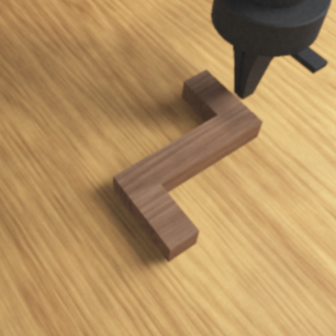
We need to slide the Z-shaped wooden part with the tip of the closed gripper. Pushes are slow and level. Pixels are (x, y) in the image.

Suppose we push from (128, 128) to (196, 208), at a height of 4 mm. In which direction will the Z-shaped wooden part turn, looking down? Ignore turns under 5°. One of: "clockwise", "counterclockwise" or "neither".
counterclockwise
